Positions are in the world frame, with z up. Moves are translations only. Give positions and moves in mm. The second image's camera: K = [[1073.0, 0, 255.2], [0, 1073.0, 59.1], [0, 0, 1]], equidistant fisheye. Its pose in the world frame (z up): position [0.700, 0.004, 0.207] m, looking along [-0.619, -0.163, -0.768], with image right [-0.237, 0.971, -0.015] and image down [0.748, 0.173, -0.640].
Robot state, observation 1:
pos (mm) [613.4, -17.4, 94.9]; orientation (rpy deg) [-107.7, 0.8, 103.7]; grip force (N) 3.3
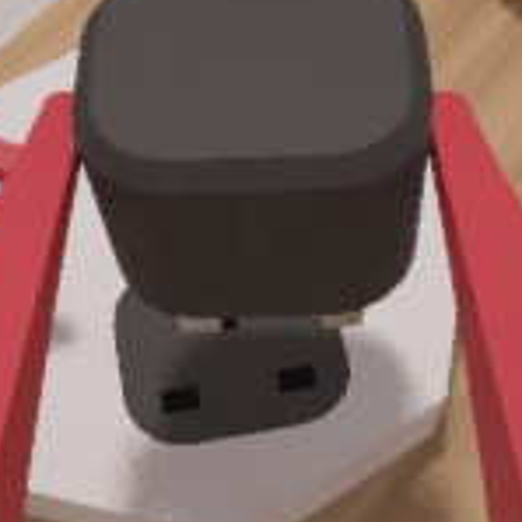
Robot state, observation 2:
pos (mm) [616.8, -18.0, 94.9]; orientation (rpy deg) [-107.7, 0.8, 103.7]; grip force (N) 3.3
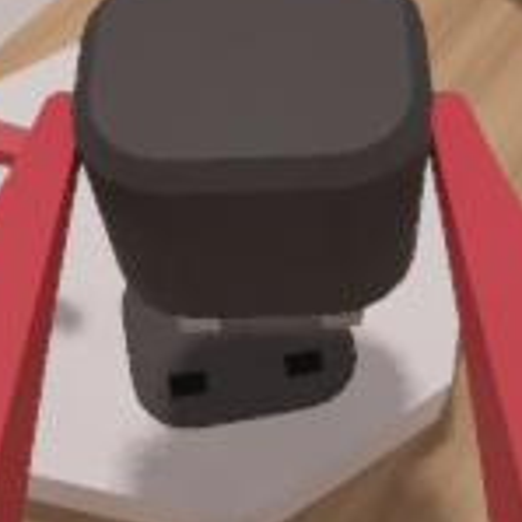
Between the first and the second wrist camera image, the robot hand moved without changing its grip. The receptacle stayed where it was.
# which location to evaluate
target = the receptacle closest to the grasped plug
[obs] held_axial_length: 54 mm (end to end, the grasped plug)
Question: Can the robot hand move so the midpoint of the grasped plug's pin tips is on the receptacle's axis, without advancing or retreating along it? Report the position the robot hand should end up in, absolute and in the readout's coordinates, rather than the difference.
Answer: [613.6, -25.6, 94.9]

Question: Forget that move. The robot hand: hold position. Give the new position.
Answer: [616.8, -18.0, 94.9]
